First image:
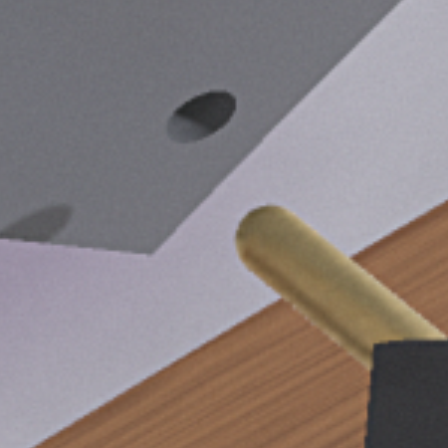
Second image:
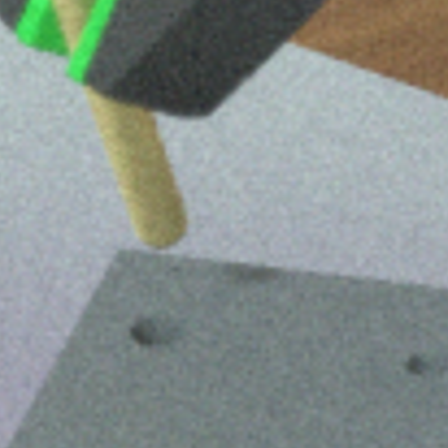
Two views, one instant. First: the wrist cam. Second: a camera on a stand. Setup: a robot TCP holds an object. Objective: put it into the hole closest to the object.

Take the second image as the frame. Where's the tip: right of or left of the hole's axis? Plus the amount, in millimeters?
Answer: right, 1 mm

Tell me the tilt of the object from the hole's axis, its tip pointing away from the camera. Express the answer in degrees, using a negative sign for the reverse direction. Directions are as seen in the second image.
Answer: 13

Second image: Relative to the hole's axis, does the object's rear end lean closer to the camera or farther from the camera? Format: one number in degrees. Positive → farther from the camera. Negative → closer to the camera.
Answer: -13

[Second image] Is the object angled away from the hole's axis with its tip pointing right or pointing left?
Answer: right
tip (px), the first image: [245, 220]
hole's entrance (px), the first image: [201, 117]
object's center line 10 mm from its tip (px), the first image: [339, 297]
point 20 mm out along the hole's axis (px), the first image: [312, 316]
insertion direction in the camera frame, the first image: [-0.47, -0.82, 0.33]
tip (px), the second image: [167, 241]
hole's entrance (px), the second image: [159, 332]
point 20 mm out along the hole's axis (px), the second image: [158, 156]
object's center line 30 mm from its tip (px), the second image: [84, 3]
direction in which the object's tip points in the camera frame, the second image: [0.21, 0.66, 0.72]
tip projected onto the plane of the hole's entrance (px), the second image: [167, 330]
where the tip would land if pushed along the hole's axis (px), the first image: [191, 120]

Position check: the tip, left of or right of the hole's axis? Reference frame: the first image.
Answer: left

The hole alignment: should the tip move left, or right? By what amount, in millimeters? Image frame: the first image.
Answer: right, 1 mm
